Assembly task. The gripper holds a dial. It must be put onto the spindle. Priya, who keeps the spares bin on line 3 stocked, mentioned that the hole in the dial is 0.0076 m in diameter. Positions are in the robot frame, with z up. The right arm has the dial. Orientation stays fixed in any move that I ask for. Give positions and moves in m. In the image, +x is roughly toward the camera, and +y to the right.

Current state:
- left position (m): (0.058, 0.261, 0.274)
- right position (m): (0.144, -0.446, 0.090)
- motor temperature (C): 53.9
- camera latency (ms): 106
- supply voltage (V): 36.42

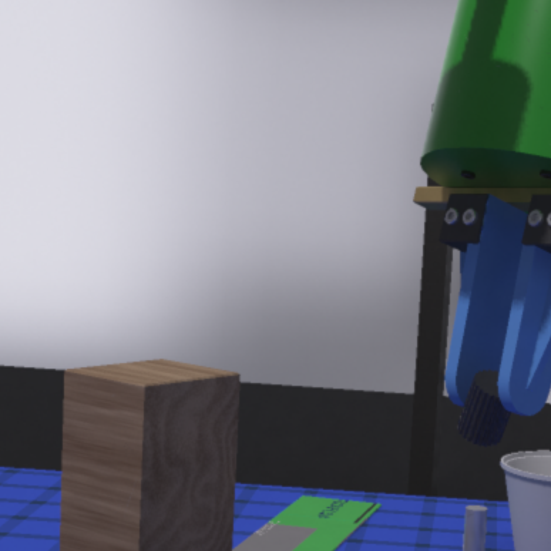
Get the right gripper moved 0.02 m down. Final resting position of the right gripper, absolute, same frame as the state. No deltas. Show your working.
Now at (0.144, -0.446, 0.090)
Move by (0.000, 0.000, -0.020)
x: 0.144 + 0.000 = 0.144
y: -0.446 + 0.000 = -0.446
z: 0.090 - 0.020 = 0.070
=> (0.144, -0.446, 0.070)
